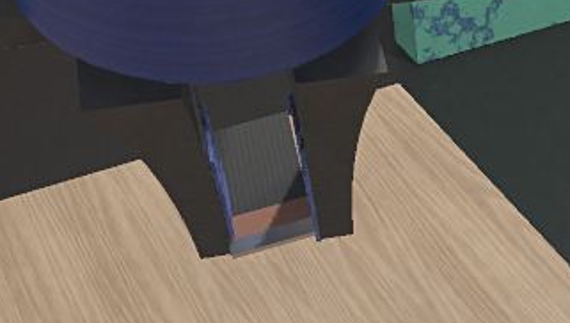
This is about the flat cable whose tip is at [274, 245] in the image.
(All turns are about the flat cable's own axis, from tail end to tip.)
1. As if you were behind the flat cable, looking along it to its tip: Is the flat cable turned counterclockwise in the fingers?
no
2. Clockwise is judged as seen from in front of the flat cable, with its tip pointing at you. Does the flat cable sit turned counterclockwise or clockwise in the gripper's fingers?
counterclockwise
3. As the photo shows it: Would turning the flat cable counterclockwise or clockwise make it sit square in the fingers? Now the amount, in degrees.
9° clockwise
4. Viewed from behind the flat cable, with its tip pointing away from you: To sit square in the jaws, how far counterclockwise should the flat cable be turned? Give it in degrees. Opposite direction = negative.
9
